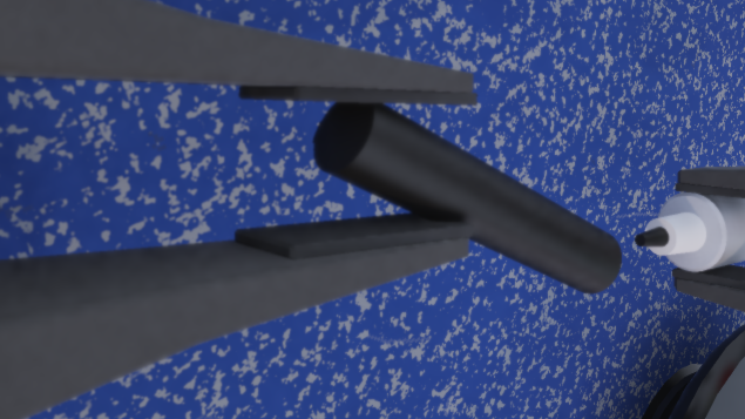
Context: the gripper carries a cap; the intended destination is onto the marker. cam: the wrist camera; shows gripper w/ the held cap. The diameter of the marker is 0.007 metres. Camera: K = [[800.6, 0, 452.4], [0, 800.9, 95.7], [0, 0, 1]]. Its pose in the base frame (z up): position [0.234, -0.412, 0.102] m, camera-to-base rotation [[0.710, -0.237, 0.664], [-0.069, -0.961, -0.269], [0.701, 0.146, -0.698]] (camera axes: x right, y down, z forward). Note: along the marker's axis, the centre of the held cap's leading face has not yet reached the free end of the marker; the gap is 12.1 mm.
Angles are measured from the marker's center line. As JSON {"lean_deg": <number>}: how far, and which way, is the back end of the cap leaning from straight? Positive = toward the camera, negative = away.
{"lean_deg": 8}

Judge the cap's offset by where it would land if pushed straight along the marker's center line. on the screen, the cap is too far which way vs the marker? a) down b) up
a

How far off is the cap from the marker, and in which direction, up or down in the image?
2.2 mm down

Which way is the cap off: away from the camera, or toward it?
away

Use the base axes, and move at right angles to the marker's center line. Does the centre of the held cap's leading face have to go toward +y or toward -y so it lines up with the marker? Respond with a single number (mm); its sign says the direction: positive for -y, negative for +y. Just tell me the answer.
-2.2

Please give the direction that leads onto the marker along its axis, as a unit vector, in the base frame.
[0.97, -0.26, 0.04]

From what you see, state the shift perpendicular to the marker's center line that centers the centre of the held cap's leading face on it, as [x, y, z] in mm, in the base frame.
[0.6, 2.2, -0.1]

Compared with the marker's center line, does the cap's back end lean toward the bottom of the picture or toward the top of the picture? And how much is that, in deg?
up, 22°

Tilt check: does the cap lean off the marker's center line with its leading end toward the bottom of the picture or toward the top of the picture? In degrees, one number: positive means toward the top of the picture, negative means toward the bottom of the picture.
-22
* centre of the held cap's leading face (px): (594,262)
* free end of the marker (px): (640,240)
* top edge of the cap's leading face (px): (594,231)
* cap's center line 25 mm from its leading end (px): (495,210)
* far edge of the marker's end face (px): (634,241)
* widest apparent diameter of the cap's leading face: 65 px
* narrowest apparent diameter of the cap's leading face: 53 px
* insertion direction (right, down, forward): [0.73, 0.03, 0.68]
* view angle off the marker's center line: 35°
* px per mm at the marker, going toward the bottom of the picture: 6.2
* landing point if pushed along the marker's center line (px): (638,253)
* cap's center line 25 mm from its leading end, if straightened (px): (481,283)
